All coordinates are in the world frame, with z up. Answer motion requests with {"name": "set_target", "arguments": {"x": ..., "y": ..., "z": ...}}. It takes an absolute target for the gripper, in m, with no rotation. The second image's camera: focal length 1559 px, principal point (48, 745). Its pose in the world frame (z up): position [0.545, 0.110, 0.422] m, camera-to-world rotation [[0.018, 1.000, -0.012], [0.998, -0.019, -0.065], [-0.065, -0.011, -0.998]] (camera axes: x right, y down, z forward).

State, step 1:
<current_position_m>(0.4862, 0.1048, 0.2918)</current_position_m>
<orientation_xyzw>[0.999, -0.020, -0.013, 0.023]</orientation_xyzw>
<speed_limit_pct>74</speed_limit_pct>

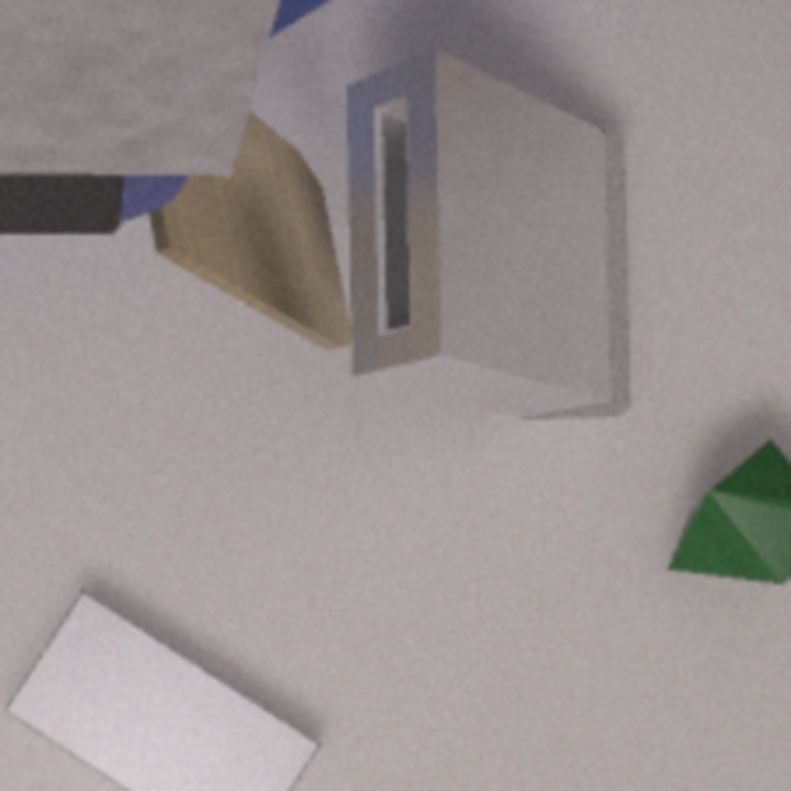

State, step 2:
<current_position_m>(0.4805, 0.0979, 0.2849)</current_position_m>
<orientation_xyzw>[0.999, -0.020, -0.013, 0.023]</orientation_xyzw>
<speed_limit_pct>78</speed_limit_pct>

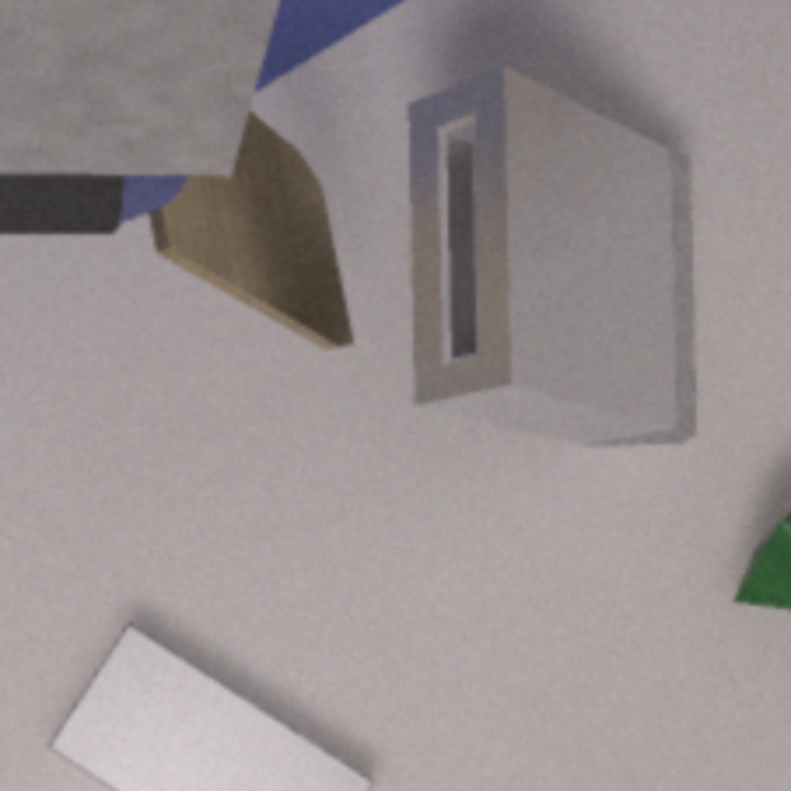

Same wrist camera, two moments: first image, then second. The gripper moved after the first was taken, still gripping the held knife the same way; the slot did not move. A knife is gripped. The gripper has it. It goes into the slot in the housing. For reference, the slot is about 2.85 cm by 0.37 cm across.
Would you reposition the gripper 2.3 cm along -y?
{"name": "set_target", "arguments": {"x": 0.4805, "y": 0.0749, "z": 0.2849}}

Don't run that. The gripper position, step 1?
(0.4862, 0.1048, 0.2918)

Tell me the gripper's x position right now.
0.4805
